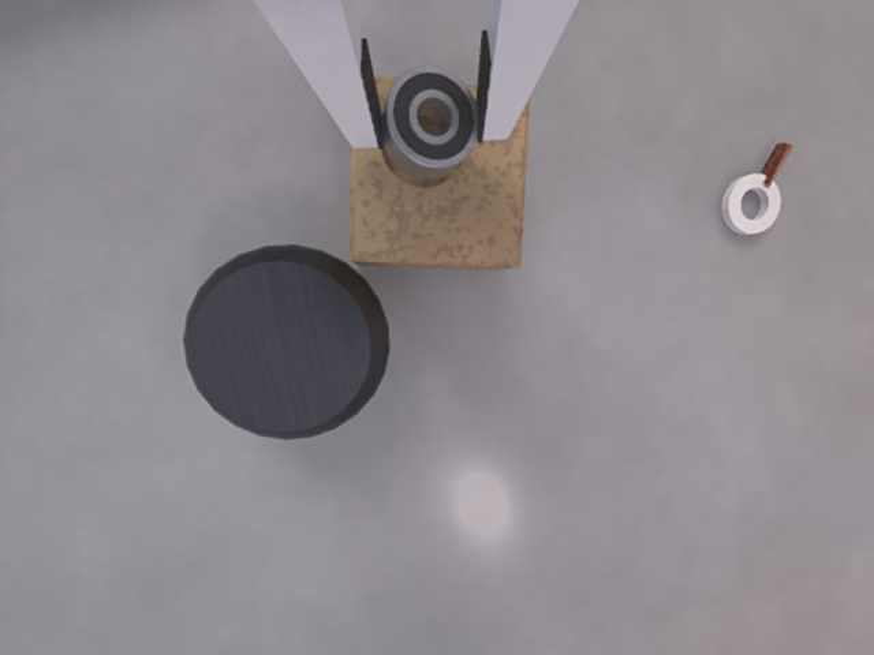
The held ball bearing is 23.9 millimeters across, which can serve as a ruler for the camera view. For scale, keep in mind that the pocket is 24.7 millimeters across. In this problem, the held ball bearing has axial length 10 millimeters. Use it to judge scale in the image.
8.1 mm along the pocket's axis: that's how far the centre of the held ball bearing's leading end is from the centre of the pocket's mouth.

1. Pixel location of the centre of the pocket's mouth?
(423, 143)
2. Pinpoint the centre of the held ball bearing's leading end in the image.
(424, 133)
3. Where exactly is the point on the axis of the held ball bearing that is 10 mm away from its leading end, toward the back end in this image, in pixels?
(434, 117)
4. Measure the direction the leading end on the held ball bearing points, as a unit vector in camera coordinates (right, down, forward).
[-0.27, -0.09, 0.96]
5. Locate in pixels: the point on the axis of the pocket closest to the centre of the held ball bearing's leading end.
(425, 133)
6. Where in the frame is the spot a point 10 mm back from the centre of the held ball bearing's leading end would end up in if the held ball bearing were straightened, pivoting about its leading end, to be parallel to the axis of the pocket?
(428, 117)
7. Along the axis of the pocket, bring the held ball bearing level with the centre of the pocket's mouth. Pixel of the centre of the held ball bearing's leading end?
(422, 144)
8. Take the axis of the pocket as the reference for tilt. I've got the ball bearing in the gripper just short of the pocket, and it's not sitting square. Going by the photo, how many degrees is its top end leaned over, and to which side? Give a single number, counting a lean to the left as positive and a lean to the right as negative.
-8°
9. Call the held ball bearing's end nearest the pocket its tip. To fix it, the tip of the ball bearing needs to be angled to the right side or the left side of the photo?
It needs to be angled to the right side.
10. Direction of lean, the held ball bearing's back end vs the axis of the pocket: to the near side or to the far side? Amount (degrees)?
far side, 3°
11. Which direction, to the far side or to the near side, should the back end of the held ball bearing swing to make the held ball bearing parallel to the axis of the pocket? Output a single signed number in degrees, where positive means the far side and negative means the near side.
-3
